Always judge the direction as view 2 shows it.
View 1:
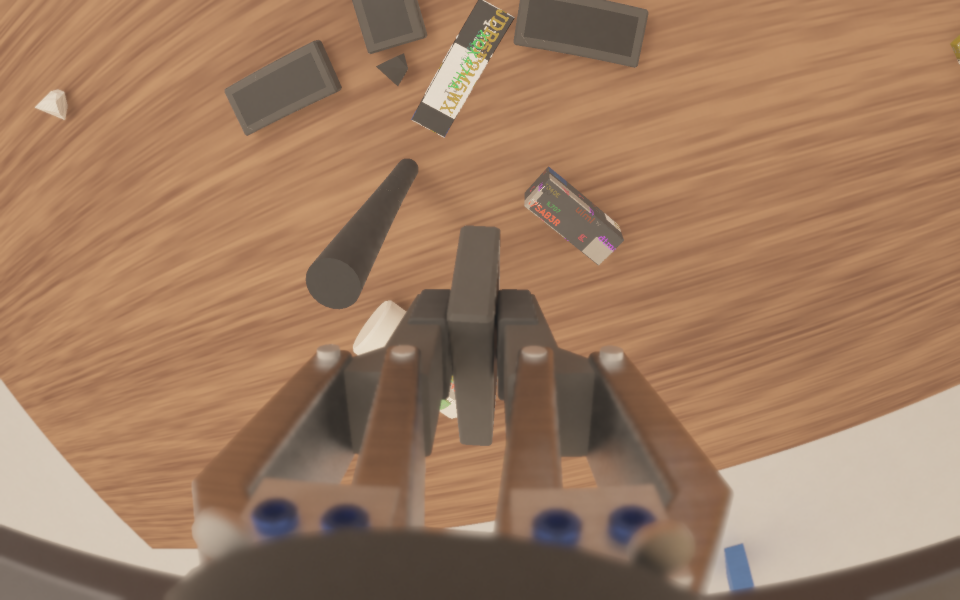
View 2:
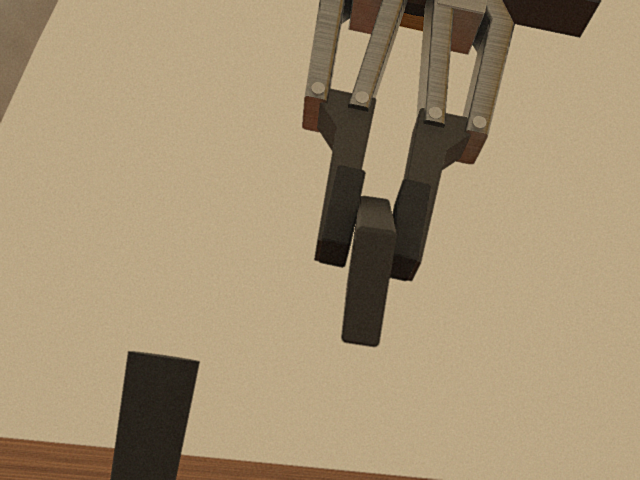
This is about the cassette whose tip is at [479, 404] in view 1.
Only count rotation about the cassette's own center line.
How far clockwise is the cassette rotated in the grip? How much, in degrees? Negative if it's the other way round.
-4
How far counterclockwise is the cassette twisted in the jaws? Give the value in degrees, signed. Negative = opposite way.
4
